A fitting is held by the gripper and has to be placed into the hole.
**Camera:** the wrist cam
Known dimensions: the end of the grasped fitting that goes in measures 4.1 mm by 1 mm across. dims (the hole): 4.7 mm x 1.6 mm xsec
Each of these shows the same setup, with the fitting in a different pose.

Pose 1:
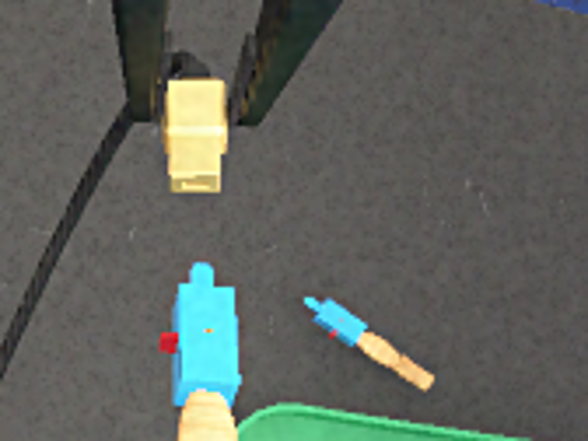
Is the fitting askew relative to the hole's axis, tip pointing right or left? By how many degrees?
1° left
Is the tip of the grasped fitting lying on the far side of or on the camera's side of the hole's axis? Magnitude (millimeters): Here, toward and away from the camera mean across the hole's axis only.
1.1 mm to the far side
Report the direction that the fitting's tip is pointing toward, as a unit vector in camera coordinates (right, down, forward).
[-0.02, -0.71, 0.70]
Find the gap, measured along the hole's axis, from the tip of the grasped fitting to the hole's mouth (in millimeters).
17.7

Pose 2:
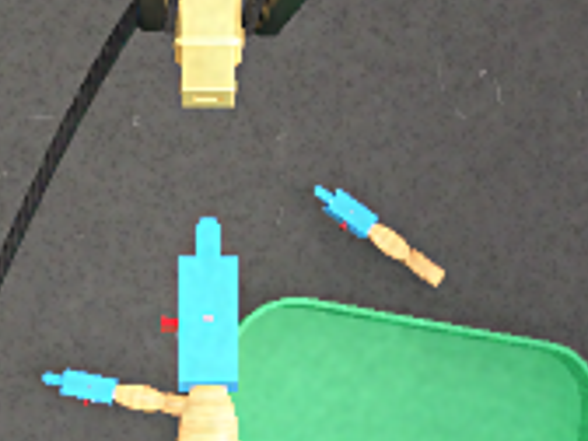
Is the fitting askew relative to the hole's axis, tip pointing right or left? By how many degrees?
0°
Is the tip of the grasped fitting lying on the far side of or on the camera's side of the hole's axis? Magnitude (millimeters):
0.1 mm to the camera's side
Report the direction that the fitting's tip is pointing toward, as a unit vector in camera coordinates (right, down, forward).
[0.00, -0.93, 0.37]
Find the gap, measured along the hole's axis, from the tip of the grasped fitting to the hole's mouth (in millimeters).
24.2

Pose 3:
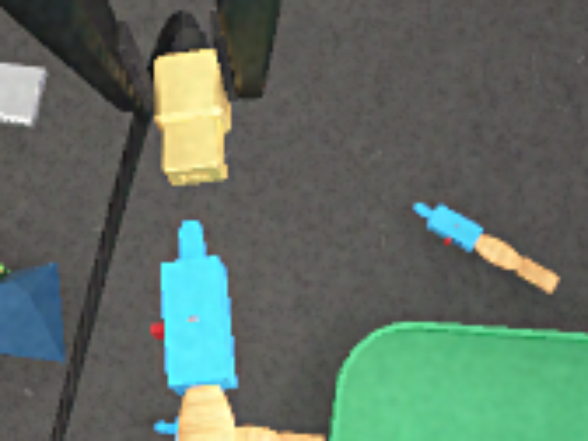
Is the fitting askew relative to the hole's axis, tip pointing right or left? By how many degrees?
3° left
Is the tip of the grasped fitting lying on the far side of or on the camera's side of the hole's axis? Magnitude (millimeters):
1.2 mm to the far side
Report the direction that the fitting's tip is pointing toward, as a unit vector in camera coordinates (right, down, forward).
[-0.07, -0.92, 0.39]
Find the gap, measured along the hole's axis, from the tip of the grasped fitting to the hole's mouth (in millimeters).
8.3

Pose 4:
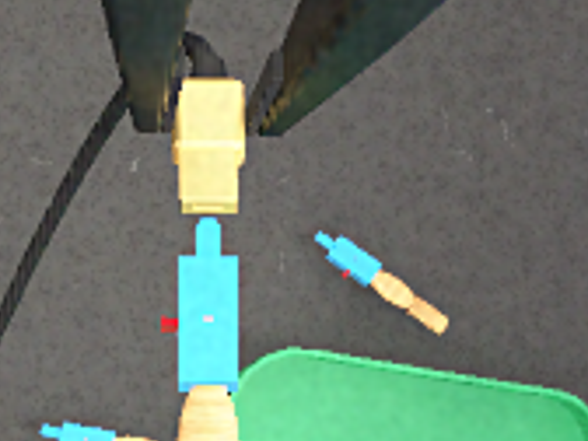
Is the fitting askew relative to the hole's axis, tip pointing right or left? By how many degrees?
0°
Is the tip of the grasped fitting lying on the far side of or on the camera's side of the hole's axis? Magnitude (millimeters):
0.0 mm
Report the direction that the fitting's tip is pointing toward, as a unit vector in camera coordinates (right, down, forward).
[0.00, -0.93, 0.37]
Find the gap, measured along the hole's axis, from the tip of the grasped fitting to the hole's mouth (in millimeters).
2.2

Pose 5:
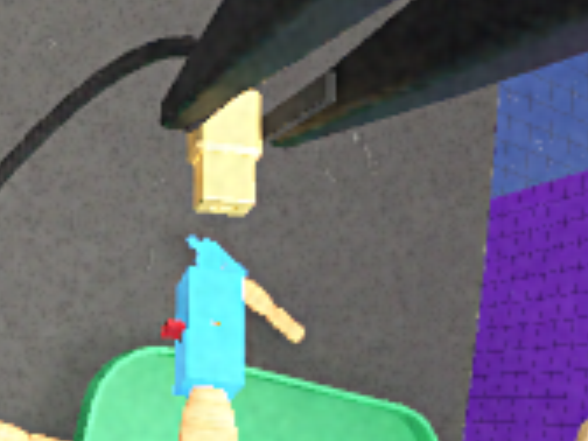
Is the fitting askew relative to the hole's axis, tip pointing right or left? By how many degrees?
0°
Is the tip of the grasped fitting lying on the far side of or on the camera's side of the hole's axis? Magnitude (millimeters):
0.9 mm to the far side
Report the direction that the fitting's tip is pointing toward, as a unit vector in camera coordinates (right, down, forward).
[0.01, -0.83, 0.56]
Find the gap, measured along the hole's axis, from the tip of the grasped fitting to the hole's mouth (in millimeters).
6.4

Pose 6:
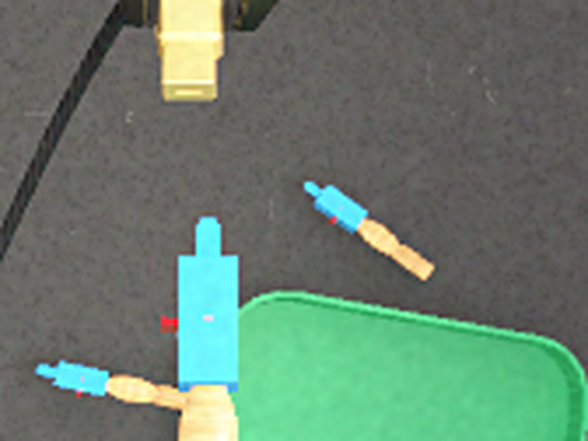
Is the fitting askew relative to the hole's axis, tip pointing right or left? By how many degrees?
0°
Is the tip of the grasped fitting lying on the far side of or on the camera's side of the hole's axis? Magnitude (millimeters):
4.9 mm to the camera's side
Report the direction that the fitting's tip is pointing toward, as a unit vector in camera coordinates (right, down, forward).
[0.00, -0.93, 0.37]
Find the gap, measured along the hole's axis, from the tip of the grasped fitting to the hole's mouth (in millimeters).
28.6

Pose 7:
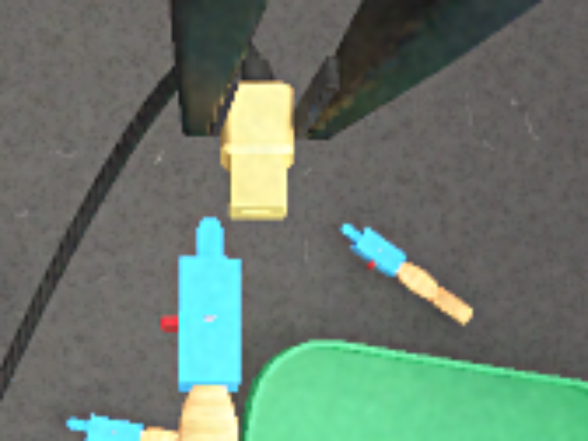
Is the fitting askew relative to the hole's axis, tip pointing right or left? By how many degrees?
0°
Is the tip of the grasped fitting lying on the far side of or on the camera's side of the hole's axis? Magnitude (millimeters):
0.0 mm
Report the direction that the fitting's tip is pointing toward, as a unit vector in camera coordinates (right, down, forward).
[0.01, -0.93, 0.37]
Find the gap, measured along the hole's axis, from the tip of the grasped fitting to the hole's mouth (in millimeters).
1.4

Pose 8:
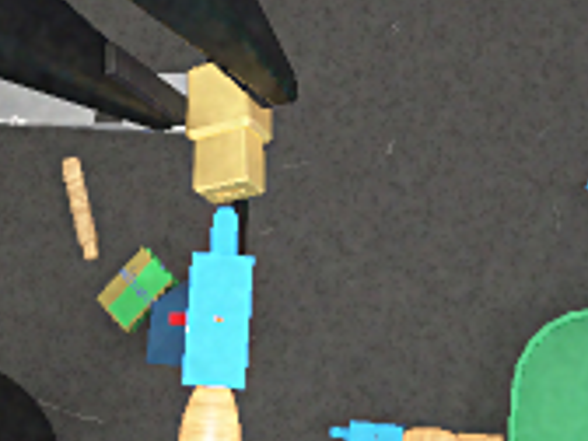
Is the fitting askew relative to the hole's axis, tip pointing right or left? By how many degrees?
4° right
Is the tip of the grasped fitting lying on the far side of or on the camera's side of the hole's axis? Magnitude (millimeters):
1.1 mm to the far side
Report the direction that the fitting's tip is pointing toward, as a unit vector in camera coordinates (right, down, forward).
[0.08, -0.98, 0.20]
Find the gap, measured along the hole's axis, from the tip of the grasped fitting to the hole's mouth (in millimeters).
2.4
